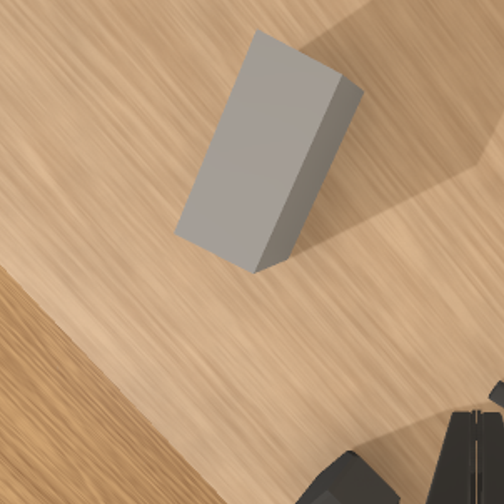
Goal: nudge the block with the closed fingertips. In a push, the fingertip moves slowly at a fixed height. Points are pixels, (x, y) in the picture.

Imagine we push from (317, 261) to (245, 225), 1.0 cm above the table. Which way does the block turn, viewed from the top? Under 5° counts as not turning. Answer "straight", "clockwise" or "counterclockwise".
clockwise
